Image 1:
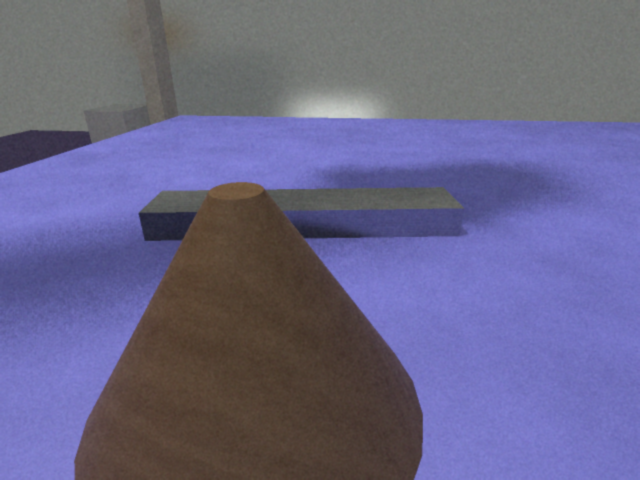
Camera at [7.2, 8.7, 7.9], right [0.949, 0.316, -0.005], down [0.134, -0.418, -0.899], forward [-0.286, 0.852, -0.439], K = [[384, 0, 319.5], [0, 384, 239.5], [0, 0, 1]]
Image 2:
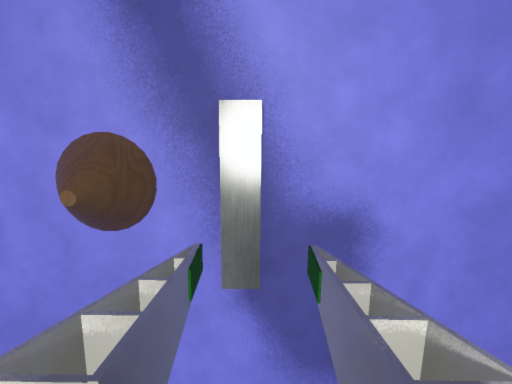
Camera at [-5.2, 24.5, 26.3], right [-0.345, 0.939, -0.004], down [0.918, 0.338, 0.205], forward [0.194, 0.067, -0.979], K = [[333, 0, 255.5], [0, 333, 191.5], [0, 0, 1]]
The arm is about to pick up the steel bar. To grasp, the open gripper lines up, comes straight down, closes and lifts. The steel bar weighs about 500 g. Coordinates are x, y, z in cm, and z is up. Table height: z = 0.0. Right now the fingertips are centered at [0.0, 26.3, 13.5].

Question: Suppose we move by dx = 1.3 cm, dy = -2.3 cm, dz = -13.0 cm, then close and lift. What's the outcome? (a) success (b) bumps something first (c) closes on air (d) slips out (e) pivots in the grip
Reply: b

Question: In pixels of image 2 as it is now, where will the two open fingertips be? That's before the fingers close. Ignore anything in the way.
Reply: [196, 197] and [250, 198]

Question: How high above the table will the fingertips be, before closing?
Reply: 0.5 cm

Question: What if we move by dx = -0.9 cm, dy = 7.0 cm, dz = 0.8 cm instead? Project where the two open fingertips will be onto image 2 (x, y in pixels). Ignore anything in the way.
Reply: [374, 301] and [483, 303]

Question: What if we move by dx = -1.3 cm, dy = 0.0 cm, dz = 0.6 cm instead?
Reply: [211, 232] and [323, 234]

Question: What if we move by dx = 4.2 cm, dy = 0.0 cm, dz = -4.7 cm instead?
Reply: [193, 288] and [268, 289]

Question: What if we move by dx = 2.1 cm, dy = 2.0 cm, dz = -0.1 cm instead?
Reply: [230, 315] and [331, 316]
